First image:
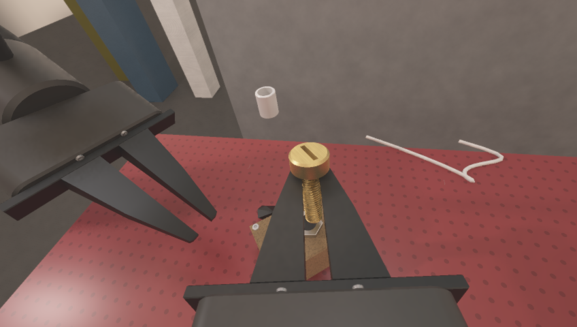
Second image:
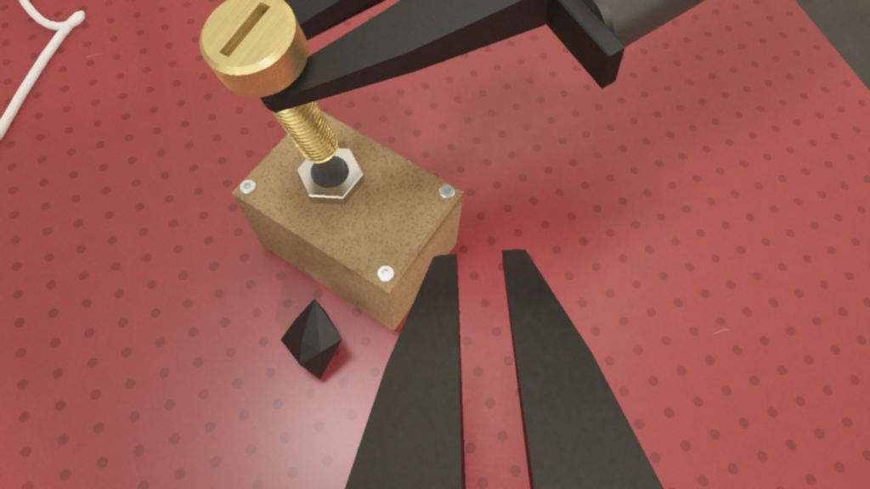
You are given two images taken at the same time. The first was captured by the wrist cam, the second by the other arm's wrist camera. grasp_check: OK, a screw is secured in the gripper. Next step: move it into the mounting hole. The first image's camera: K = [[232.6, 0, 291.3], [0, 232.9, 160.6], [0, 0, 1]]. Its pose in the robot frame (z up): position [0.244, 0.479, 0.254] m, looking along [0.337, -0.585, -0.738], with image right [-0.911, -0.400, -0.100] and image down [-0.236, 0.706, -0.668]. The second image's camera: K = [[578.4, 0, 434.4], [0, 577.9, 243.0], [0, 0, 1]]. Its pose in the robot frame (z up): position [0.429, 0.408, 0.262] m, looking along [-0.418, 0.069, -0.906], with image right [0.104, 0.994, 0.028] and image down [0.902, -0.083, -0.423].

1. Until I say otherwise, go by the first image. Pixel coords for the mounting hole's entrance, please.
(307, 222)

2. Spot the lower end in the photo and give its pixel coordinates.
(313, 216)

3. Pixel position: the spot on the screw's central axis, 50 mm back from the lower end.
(310, 176)

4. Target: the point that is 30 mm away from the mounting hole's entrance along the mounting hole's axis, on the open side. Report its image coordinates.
(306, 206)

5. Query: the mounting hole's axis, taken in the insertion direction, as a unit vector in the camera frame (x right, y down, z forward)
[0.10, 0.67, 0.74]

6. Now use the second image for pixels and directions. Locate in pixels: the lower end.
(320, 147)

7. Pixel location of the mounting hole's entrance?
(329, 171)

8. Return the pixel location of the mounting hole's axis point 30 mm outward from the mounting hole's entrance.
(319, 129)

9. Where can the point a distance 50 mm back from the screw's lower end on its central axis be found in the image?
(274, 76)

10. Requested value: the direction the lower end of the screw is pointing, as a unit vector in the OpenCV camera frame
[0.12, 0.33, 0.94]

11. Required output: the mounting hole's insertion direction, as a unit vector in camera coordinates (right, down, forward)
[-0.03, 0.42, 0.91]

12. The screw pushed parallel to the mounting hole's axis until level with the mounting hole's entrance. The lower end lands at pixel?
(323, 161)

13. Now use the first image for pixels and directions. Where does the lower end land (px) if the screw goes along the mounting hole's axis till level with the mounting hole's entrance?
(314, 222)

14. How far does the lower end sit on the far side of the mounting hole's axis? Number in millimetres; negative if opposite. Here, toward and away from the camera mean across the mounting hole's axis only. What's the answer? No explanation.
-0.2

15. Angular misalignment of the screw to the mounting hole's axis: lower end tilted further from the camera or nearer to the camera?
Nearer

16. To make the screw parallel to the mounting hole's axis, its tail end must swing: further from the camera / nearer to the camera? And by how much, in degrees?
Nearer, 10°
